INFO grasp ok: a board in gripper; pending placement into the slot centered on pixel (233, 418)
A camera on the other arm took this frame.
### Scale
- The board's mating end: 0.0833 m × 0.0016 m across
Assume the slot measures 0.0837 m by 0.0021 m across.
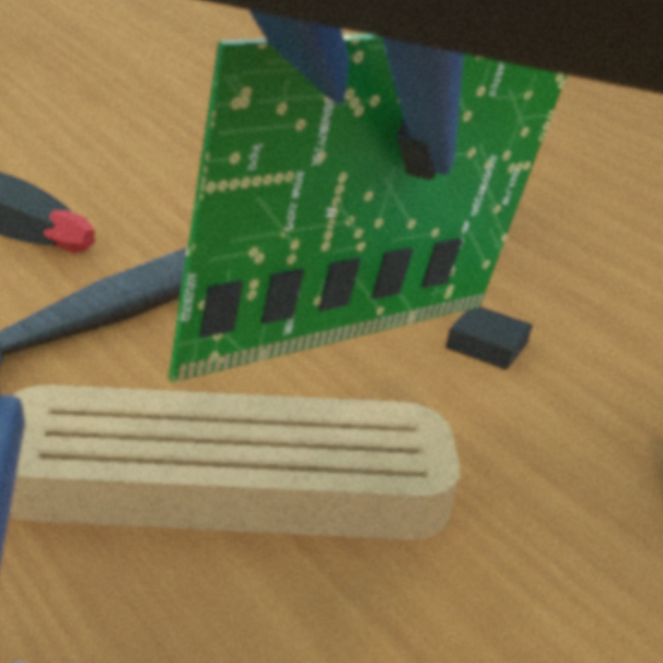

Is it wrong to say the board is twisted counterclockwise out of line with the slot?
No

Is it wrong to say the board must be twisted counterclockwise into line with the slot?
Yes

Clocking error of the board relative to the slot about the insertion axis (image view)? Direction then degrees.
CCW 34.8 deg

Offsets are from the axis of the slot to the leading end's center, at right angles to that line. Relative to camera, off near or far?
Near

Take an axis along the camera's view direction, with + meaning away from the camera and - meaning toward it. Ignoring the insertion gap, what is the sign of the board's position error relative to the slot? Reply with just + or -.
-

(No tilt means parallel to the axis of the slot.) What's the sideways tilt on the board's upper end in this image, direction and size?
Right, 6.9°

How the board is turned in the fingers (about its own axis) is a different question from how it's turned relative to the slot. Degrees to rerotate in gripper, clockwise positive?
-30.4°

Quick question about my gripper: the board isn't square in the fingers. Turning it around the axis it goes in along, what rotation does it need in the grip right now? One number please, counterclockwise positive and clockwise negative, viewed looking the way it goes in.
30.4°

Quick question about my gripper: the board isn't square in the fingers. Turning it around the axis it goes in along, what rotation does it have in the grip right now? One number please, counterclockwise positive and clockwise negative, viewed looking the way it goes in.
-30.4°

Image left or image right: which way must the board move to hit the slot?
Image left

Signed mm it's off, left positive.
-21.5 mm
